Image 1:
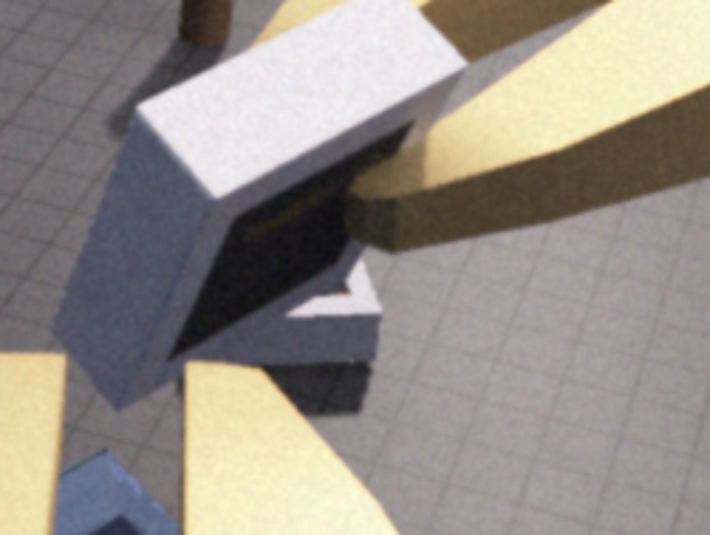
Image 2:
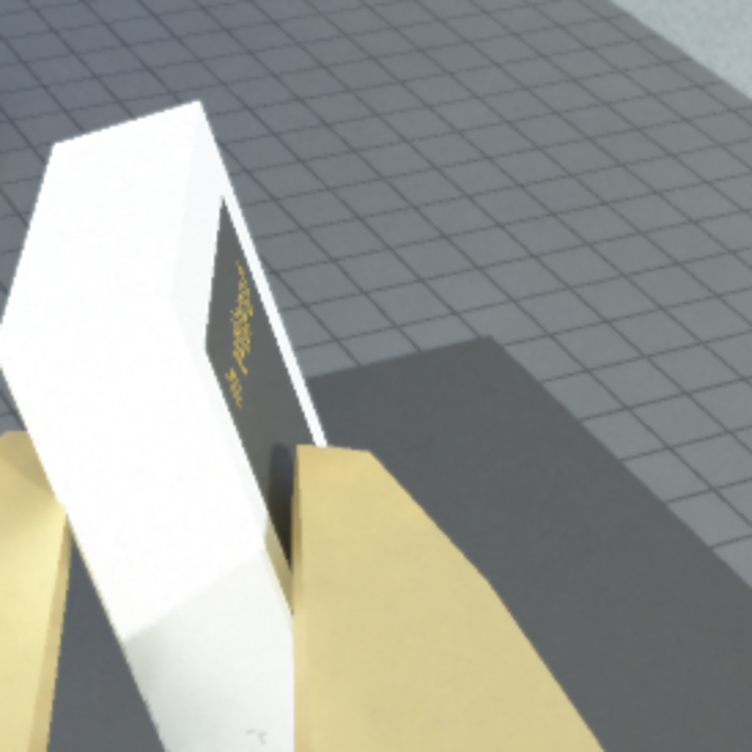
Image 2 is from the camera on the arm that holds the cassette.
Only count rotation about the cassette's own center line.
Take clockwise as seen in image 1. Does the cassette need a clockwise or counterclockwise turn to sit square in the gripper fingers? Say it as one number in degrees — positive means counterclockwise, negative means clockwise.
22

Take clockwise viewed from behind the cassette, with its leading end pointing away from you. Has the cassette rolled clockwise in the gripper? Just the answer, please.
no

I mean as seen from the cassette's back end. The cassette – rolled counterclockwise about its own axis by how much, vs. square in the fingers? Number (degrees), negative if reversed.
22

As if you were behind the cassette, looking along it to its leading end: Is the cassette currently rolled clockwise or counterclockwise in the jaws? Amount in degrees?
22° counterclockwise
